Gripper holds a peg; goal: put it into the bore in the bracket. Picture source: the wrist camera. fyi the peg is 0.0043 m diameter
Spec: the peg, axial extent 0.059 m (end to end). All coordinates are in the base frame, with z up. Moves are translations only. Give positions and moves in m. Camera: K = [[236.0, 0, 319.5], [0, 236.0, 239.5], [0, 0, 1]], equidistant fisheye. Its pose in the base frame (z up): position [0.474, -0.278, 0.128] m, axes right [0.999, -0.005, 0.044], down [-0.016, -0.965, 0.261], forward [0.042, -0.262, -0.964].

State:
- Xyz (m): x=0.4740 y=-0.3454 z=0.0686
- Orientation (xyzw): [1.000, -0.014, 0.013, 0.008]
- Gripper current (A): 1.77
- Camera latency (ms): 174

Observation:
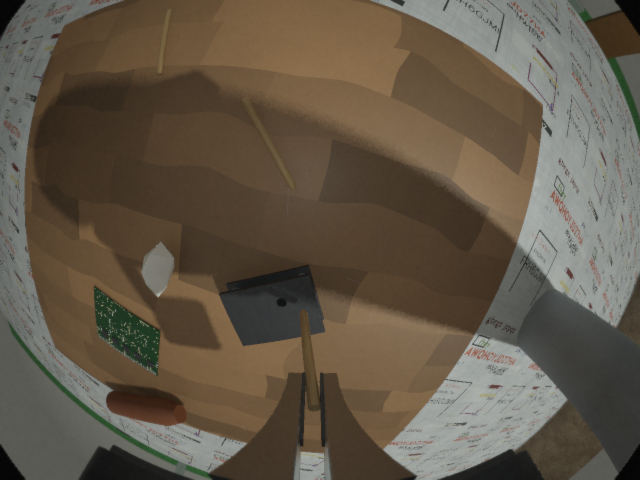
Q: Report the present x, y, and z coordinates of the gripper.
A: x=0.4740 y=-0.3454 z=0.0686
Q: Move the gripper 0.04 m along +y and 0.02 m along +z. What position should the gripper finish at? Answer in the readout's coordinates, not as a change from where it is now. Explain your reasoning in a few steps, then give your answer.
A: Now at x=0.4740 y=-0.3454 z=0.0686
Move by x=0.0000 y=0.0400 z=0.0200
x: 0.4740 + 0.0000 = 0.4740
y: -0.3454 + 0.0400 = -0.3054
z: 0.0686 + 0.0200 = 0.0886
Final answer: x=0.4740 y=-0.3054 z=0.0886
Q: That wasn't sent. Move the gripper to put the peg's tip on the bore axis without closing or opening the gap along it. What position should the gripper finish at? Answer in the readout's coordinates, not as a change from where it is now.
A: x=0.4619 y=-0.3446 z=0.0686
